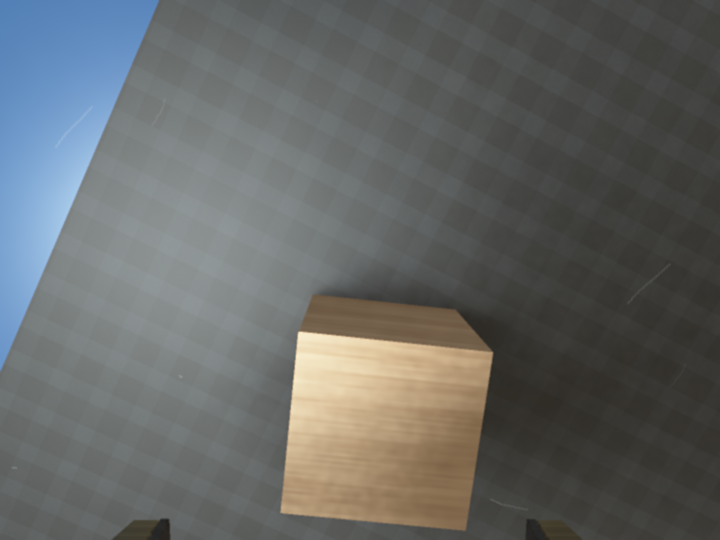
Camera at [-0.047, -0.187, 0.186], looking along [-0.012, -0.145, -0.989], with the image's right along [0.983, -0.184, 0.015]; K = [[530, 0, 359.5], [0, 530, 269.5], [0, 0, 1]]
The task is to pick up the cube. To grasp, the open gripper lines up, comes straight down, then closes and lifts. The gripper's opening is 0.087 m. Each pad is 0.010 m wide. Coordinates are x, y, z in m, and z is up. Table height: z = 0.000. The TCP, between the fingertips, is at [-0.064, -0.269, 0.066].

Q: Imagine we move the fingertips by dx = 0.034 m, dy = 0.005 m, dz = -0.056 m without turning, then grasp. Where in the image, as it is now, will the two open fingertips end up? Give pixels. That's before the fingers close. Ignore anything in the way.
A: [317, 403] and [566, 404]

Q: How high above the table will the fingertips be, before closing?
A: 0.010 m

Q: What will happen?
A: A finger hits the cube on the way in.

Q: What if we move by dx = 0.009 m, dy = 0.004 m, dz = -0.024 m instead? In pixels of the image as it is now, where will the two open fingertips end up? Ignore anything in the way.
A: [226, 464] and [525, 465]

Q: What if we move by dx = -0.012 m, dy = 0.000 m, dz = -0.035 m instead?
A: [171, 472] and [451, 472]

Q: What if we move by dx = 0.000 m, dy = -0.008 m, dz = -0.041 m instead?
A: [219, 476] and [487, 476]

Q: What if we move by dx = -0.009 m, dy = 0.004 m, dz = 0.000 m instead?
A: [133, 529] and [488, 529]

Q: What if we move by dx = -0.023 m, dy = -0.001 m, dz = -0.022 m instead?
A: [117, 504] and [421, 505]
